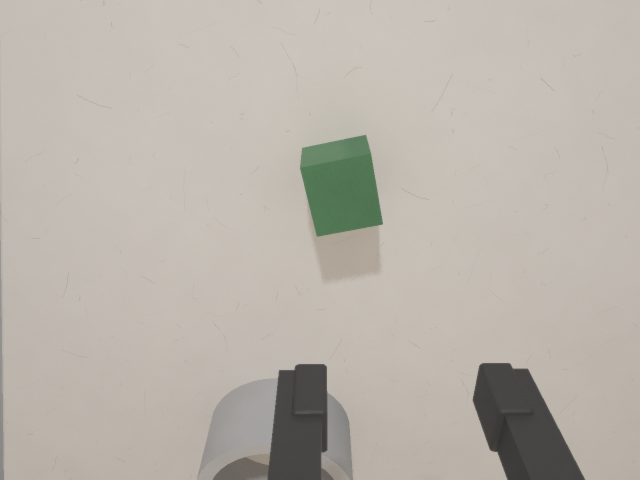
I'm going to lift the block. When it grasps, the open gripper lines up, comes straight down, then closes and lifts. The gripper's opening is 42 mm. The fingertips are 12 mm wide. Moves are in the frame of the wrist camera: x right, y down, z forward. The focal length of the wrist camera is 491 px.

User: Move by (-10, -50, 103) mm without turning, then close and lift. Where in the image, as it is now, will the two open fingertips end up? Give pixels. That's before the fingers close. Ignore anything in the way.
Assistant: (303, 221) and (389, 221)

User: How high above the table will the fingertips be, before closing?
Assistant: 10 mm

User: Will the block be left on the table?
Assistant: Yes.

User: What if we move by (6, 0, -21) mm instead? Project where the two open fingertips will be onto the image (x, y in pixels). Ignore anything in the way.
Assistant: (352, 408) and (526, 407)

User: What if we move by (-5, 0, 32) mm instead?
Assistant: (310, 357) and (430, 356)

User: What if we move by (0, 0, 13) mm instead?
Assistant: (326, 370) and (461, 370)

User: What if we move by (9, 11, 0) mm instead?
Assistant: (357, 422) and (505, 422)

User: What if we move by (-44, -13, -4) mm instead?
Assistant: (166, 341) and (318, 340)

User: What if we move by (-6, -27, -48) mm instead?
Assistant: (298, 314) and (526, 312)

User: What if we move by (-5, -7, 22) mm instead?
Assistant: (309, 343) and (437, 342)

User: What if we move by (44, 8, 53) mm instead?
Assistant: (436, 363) and (543, 362)
